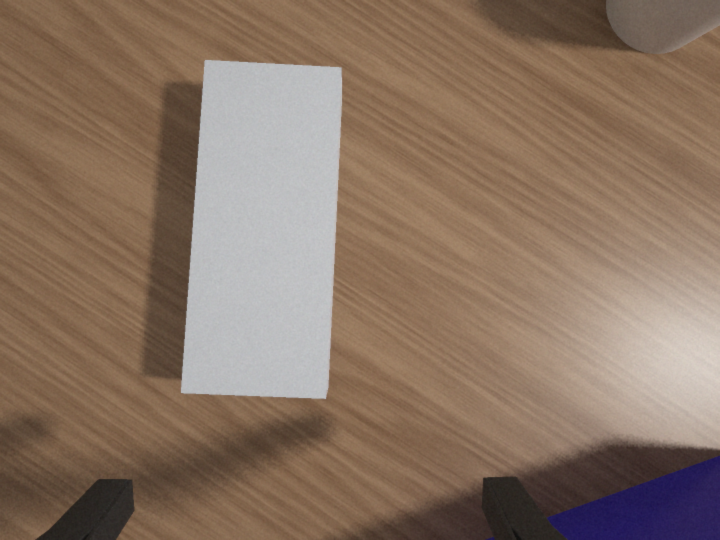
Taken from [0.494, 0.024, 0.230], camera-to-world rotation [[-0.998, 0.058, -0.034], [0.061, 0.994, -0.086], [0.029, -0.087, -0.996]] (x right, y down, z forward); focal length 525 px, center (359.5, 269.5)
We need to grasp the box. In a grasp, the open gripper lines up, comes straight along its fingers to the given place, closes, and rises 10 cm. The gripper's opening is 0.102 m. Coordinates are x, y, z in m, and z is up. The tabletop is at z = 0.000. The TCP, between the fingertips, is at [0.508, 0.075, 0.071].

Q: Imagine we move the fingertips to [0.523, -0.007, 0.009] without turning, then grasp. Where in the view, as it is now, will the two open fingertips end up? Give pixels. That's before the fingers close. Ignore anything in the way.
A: [150, 246] and [392, 248]

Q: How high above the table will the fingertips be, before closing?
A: 0.009 m

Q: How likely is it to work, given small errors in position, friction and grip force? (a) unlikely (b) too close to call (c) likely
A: c
